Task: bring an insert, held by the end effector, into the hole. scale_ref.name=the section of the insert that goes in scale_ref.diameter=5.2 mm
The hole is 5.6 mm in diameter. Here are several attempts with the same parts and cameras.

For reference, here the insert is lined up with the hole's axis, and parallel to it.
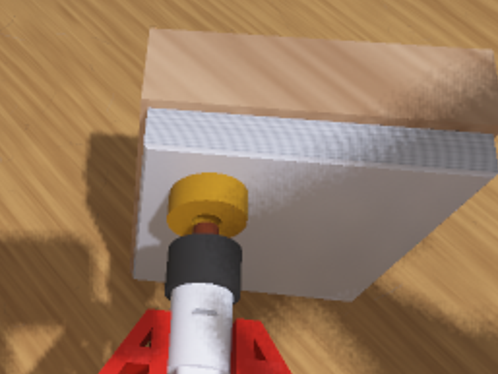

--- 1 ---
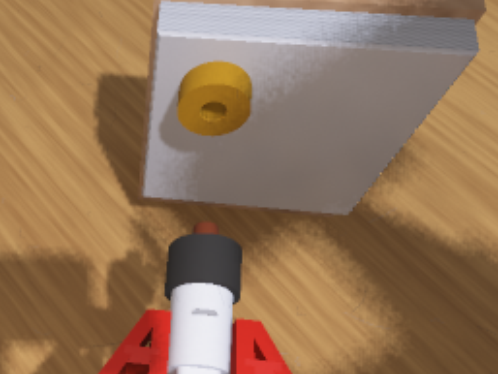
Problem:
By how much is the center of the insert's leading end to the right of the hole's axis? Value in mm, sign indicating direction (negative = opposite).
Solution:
0.0
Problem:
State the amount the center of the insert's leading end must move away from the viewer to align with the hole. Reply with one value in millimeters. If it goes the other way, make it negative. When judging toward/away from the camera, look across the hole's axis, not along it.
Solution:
-0.2
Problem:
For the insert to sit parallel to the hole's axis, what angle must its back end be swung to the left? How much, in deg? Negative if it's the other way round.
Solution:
0
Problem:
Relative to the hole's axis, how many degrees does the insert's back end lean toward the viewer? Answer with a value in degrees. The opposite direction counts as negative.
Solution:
0
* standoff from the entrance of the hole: 29.8 mm

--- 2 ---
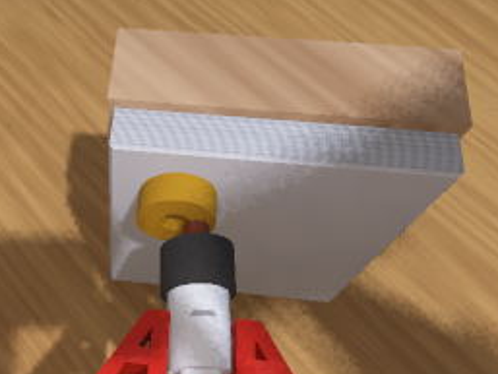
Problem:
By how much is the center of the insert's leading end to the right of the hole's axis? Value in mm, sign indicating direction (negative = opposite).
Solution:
4.2
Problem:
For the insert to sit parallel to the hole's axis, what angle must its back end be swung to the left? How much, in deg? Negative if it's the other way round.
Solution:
5
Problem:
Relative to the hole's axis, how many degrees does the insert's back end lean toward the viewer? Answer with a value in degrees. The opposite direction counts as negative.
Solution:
-2
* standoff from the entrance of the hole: 0.4 mm

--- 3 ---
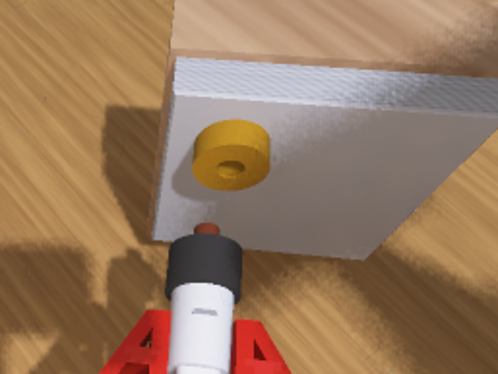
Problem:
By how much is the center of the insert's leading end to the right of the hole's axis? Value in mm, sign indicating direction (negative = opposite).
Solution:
-4.1
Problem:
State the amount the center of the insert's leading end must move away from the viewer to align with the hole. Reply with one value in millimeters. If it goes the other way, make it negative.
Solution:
0.9
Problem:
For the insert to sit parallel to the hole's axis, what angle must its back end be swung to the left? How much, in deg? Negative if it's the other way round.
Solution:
0
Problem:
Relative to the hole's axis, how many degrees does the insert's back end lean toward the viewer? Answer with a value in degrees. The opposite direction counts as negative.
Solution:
1
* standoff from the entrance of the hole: 15.3 mm

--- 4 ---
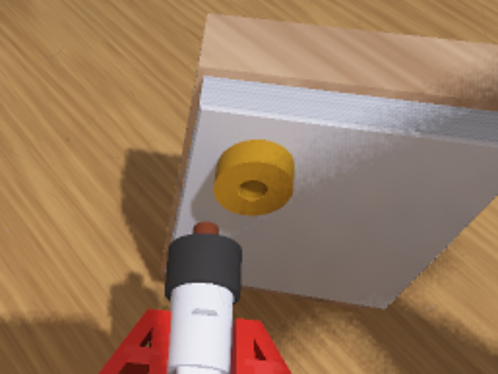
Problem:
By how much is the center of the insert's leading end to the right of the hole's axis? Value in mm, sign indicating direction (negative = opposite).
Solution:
-8.5
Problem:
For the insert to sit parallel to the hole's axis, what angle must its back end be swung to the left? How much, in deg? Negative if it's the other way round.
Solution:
3
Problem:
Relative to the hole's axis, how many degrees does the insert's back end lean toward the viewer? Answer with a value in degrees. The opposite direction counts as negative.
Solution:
-8
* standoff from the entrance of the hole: 11.0 mm

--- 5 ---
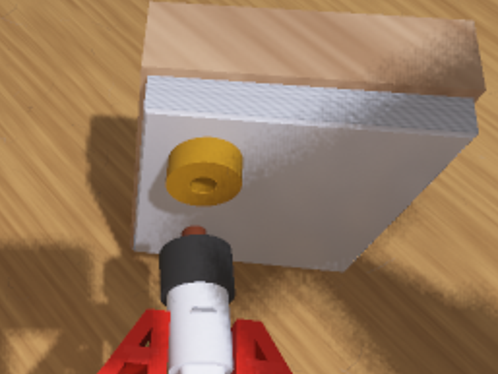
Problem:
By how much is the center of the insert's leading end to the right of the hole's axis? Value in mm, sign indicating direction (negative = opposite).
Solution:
-1.3
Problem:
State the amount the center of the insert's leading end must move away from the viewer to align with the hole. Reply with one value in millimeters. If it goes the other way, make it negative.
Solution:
0.5
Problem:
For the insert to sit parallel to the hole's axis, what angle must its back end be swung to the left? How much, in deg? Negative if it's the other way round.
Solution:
6
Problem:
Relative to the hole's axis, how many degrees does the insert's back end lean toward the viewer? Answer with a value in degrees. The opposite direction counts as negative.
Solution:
4
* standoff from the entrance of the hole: 11.9 mm

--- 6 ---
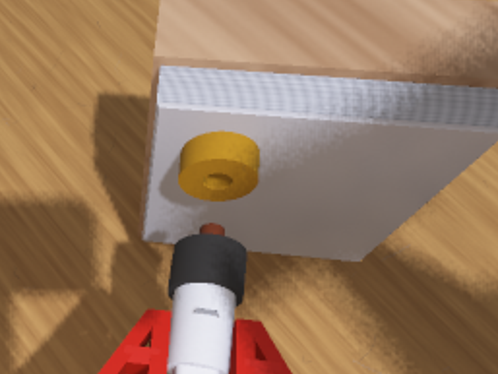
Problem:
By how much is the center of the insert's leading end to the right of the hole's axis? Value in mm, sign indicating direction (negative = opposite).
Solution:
-0.4
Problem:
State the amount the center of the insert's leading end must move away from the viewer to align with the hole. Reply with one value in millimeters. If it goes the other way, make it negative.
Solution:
-1.8
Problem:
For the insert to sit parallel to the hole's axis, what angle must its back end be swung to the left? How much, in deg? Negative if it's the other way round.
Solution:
-2
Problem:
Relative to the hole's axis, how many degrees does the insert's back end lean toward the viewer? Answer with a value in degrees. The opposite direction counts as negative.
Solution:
5
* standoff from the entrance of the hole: 10.1 mm

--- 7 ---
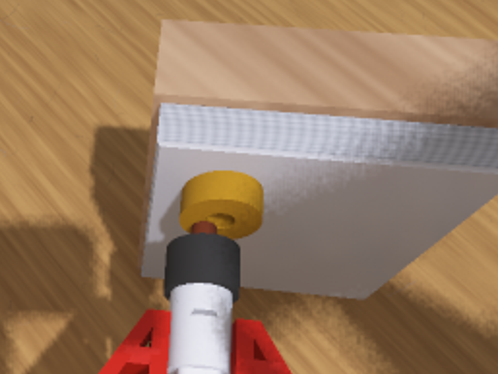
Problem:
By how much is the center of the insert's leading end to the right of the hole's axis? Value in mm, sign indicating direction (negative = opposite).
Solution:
-3.1
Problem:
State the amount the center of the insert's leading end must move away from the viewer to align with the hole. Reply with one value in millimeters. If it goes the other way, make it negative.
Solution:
-2.1
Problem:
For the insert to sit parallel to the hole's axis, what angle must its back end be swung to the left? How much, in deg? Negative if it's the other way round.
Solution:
1
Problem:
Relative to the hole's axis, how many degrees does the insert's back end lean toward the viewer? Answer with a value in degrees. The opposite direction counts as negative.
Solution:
0
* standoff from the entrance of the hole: 0.2 mm
